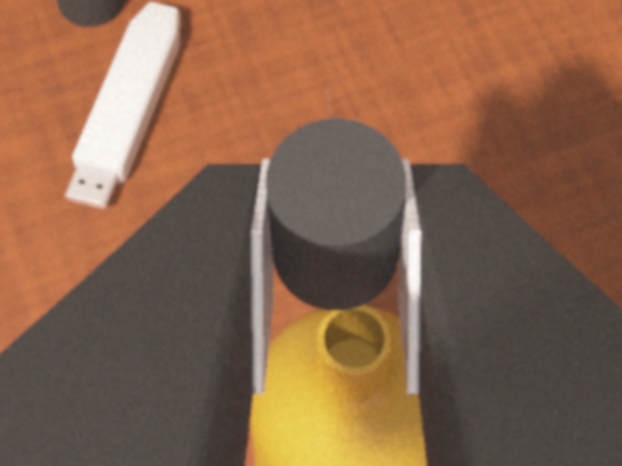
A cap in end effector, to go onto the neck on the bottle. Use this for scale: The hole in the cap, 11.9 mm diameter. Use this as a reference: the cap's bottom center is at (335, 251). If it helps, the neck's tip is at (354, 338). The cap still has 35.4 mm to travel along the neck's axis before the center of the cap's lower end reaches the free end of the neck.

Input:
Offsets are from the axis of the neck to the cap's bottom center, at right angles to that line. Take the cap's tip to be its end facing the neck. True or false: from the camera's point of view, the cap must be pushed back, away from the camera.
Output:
True
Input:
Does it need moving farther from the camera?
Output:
Yes.
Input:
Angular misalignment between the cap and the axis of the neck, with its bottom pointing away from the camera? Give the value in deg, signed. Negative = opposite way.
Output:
1
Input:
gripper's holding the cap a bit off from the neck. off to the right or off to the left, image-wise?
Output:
to the left
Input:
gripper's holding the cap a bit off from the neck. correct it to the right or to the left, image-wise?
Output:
to the right
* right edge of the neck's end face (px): (391, 340)
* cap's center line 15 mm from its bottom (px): (335, 194)
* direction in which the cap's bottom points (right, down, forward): [0.00, 0.53, 0.85]
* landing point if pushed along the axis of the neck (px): (332, 359)
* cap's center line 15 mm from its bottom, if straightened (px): (337, 192)
